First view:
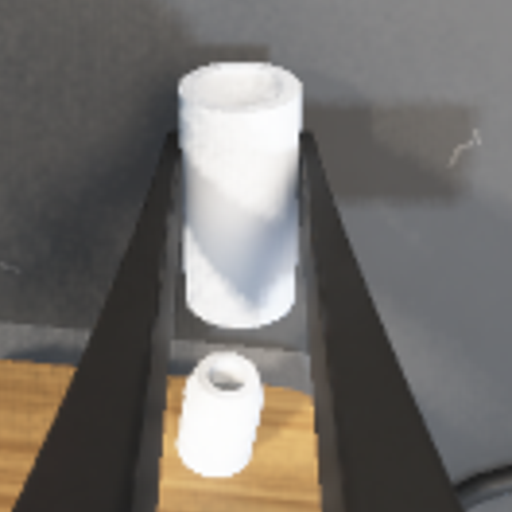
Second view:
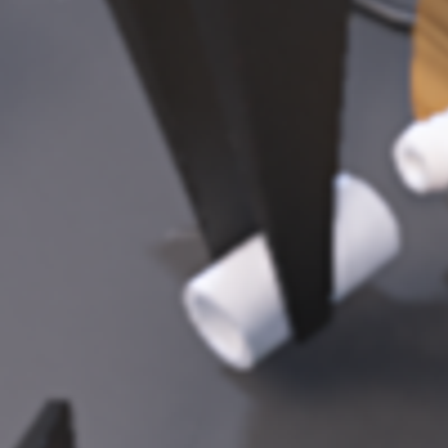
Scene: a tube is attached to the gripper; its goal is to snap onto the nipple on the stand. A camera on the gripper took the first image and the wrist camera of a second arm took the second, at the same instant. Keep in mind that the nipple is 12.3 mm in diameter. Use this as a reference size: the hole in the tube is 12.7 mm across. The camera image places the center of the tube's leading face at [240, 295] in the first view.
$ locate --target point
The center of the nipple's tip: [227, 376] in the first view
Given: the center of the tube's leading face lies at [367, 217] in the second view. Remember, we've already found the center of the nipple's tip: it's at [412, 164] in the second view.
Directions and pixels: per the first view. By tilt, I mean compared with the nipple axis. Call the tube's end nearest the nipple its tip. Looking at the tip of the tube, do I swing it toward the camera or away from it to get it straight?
Away
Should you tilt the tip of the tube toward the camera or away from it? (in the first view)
away
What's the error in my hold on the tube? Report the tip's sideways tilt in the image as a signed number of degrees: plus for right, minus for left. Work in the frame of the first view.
9°
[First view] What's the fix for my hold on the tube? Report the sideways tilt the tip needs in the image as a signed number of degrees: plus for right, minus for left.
-9°
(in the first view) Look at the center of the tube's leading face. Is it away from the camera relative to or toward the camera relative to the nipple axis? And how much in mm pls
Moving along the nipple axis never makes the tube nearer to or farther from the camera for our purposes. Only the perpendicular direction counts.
away, 8.3 mm
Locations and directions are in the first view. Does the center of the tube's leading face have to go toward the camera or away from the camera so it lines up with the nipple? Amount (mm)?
toward, 8.3 mm
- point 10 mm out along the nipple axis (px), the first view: [236, 330]
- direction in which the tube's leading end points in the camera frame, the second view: [0.71, -0.59, 0.38]
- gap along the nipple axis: 9.2 mm
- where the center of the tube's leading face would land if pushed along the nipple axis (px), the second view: [408, 198]
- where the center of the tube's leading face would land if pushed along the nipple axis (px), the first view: [232, 336]
